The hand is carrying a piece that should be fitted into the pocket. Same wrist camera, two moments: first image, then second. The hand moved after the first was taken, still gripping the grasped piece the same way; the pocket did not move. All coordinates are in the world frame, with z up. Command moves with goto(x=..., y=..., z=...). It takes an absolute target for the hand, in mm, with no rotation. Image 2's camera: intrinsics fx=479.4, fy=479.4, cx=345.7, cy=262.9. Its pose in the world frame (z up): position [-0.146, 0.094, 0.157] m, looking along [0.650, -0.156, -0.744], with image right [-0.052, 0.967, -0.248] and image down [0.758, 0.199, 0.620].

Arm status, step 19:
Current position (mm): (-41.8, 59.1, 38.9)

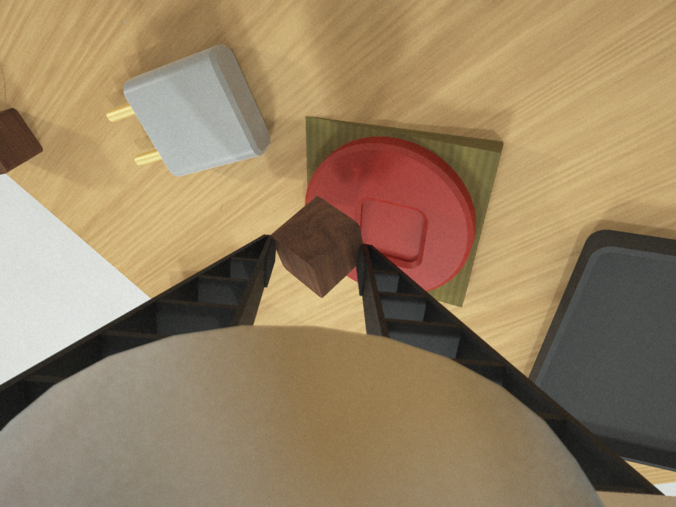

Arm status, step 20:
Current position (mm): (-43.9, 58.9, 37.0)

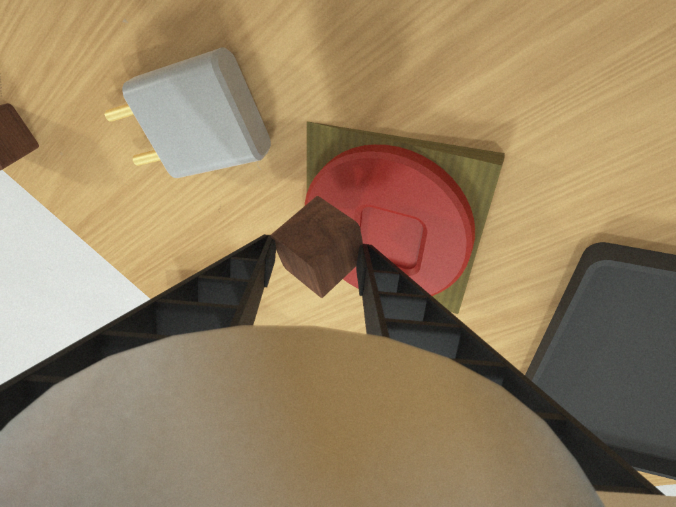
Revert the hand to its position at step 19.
goto(x=-41.8, y=59.1, z=38.9)
